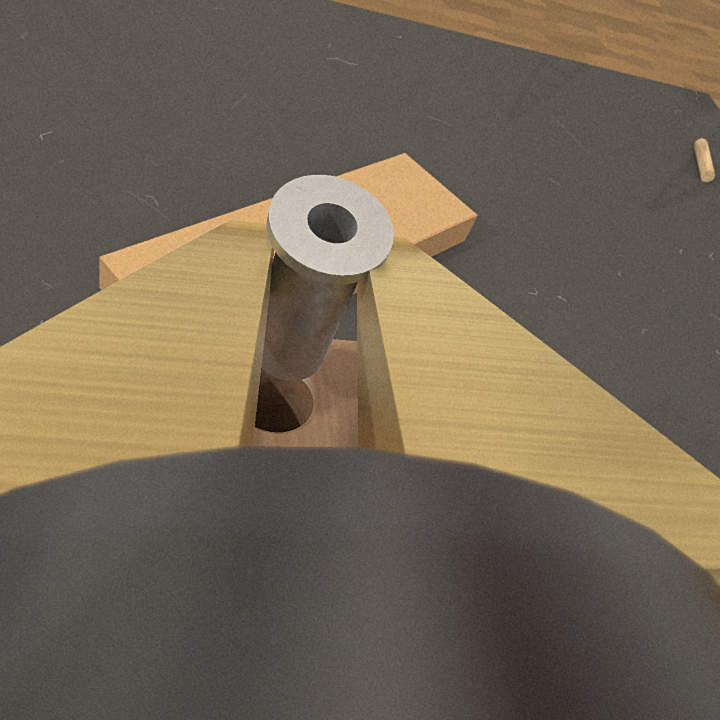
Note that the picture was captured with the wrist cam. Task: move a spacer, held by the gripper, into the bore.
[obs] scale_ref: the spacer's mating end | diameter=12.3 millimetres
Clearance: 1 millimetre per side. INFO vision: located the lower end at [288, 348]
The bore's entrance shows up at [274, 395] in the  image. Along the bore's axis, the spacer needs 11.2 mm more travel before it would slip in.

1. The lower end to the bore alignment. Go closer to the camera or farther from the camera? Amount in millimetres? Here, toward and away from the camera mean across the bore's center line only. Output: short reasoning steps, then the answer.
Lower end at [288, 348], bore at [274, 395]
Gap along the axis ≈ 11.2 mm
Pushed straight in, it lands at [276, 388]
Its miss has a component of 7.5 px farther from the camera
Scale that way ≈ 4.47 px/mm
Offset = 7.5 / 4.47 = 1.7 mm
Answer: 1.7 mm closer
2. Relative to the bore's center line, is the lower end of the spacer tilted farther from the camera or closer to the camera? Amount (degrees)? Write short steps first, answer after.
Lower end at [288, 348]
30 mm back along its center line: [328, 233]
If it were straight, that would be at [331, 208]
The difference has a component of 22.5 px closer to the camera
At about 4.67 px/mm, that's 22.5 / 4.67 = 4.8 mm
Its tail end leans asin(4.8 / 30) = 9° that way, so its lower end points farther from the camera
Answer: 9° farther
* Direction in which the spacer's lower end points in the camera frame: [-0.26, 0.49, 0.83]
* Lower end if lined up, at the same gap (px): [287, 355]
